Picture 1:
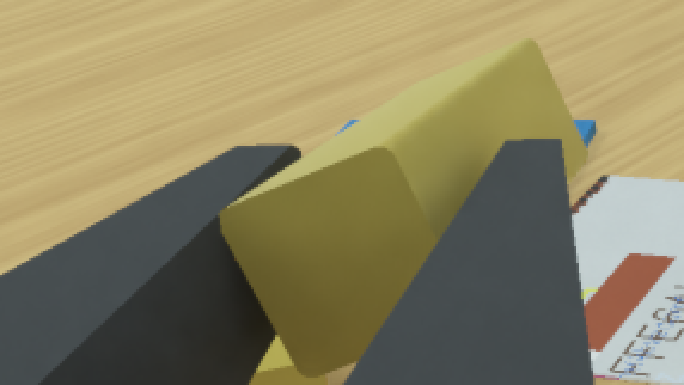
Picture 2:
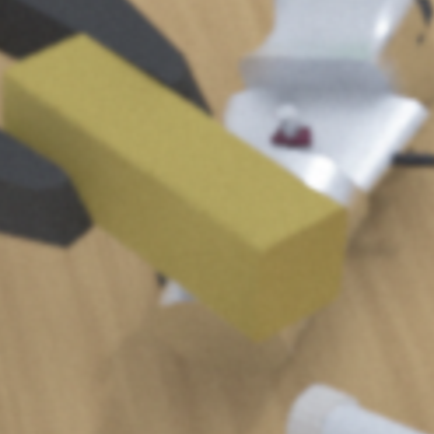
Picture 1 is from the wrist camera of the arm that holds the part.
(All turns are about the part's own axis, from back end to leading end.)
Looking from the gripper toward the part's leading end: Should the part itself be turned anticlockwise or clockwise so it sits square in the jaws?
clockwise
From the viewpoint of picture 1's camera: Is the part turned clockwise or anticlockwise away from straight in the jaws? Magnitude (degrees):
21° anticlockwise
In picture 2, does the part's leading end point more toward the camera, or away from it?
toward
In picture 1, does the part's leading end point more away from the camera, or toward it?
away
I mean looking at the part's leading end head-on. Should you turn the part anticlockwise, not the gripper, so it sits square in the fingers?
yes
